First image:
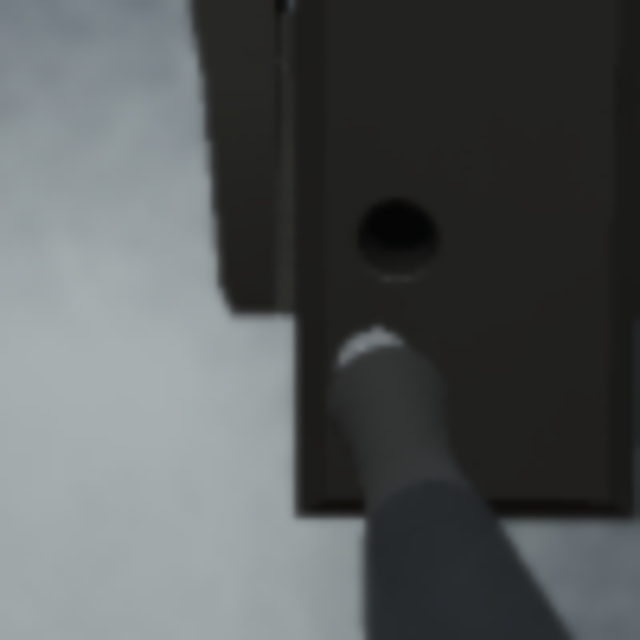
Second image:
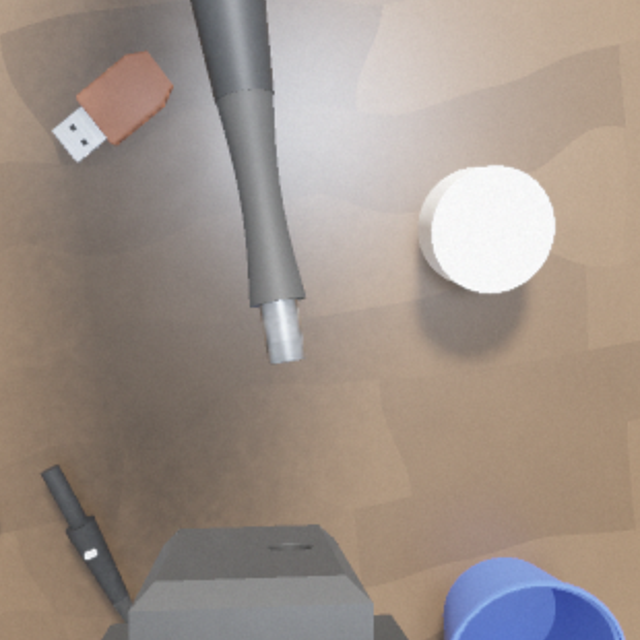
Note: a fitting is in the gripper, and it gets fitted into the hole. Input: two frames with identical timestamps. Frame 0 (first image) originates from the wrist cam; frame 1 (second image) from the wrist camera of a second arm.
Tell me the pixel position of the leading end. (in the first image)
(375, 366)

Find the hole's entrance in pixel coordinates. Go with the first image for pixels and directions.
(397, 240)

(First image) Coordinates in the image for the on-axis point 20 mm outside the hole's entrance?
(382, 330)

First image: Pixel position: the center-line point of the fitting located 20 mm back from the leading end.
(410, 480)

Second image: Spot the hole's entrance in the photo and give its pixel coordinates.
(290, 546)

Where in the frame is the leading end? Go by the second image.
(287, 361)

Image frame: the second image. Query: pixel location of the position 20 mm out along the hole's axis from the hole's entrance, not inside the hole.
(285, 371)

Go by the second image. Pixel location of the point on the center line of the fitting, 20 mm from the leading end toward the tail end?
(259, 187)

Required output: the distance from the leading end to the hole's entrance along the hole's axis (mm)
21.1 mm

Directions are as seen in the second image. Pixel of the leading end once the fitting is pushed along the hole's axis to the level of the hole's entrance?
(292, 544)

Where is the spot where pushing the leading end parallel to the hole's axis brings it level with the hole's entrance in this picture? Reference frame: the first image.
(391, 268)

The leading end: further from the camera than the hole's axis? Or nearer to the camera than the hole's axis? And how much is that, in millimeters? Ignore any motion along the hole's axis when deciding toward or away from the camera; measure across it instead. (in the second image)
further, 1.9 mm

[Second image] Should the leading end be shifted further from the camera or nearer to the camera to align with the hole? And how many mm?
nearer, 1.9 mm

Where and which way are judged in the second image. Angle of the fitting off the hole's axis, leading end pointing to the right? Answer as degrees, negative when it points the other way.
+8

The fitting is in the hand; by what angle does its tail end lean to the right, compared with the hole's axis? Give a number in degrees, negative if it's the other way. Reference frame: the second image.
-8
